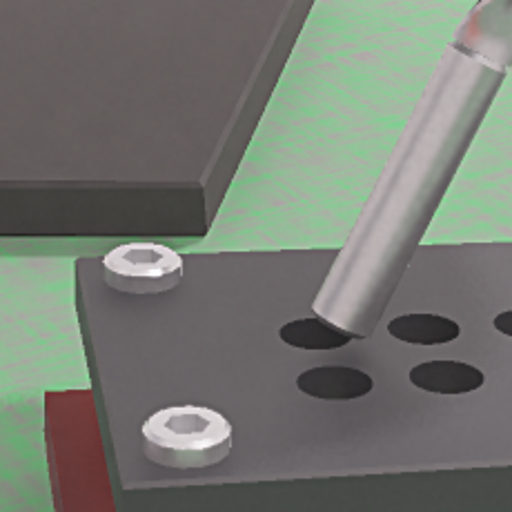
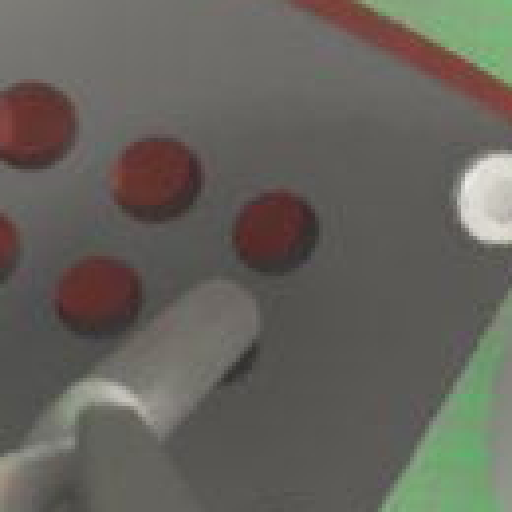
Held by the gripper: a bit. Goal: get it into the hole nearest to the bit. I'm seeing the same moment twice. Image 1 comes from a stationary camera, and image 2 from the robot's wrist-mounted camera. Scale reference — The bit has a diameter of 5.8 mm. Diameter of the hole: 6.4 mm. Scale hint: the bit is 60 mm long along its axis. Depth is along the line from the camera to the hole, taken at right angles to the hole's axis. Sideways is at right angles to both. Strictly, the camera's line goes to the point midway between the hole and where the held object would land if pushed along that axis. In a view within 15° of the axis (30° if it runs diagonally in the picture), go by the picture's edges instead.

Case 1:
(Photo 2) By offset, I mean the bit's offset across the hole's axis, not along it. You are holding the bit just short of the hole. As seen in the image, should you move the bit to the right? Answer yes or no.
No

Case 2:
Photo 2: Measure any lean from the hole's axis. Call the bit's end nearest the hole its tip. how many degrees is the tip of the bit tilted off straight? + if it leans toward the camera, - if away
-18°

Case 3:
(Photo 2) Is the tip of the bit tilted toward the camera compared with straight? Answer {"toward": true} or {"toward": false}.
{"toward": false}

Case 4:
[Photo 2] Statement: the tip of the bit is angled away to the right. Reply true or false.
true

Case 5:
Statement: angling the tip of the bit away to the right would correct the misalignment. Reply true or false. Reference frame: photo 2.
false

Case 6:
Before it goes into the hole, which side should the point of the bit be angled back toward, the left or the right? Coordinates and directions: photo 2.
It should be angled back toward the left.

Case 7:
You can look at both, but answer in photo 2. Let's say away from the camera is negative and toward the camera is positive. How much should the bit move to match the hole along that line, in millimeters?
-3 mm

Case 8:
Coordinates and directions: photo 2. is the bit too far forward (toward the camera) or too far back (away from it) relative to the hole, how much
too far forward, 3 mm

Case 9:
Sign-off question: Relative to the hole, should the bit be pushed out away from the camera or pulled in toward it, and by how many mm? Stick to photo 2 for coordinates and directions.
Out away from the camera, 3 mm
